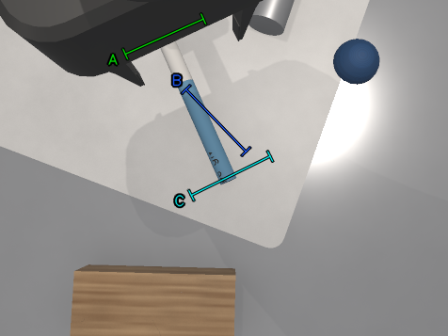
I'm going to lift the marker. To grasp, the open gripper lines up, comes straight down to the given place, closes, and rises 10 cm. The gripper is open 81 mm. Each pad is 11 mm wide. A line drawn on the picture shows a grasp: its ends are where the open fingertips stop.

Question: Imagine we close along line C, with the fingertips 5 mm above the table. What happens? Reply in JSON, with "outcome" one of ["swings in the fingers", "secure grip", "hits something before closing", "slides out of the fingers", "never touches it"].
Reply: {"outcome": "secure grip"}
